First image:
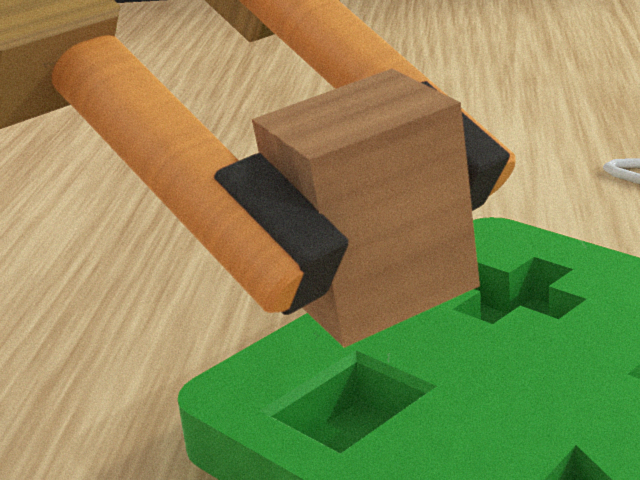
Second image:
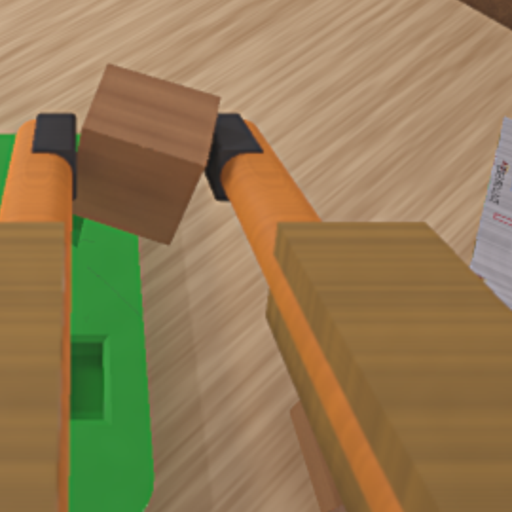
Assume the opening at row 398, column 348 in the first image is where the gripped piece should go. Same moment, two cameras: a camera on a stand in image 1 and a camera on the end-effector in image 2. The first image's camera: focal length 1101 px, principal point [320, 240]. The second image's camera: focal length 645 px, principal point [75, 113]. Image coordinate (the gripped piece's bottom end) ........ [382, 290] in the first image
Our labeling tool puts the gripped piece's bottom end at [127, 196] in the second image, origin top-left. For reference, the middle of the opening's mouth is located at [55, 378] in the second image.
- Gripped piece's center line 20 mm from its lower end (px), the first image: [366, 190]
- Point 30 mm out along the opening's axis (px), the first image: [337, 279]
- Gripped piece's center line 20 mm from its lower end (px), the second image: [141, 150]
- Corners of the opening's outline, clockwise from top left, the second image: [8, 340], [103, 340], [105, 418], [3, 418]
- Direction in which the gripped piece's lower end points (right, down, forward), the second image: [-0.10, 0.64, 0.77]
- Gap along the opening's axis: 46.1 mm
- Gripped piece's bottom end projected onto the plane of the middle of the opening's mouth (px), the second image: [118, 275]
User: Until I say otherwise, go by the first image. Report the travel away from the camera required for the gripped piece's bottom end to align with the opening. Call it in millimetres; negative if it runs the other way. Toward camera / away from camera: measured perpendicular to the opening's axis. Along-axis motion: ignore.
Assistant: 35.7
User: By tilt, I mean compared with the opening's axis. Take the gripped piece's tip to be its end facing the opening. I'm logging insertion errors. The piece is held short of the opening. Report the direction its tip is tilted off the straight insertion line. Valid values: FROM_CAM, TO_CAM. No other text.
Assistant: FROM_CAM
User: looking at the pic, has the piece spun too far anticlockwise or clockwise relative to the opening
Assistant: clockwise
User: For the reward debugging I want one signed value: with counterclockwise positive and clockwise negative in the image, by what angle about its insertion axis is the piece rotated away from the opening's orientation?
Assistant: -17°
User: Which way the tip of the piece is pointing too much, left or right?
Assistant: It points too much to the right.
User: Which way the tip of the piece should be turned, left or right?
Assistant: It should be turned to the left.
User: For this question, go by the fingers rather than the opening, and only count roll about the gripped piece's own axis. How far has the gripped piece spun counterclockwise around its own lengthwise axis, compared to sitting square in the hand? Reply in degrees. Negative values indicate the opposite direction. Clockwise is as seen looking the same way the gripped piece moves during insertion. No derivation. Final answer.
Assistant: -17
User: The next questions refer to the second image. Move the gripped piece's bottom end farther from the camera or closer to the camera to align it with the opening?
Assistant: Closer
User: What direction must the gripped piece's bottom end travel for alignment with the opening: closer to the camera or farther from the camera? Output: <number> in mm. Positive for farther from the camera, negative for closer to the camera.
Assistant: -32.1
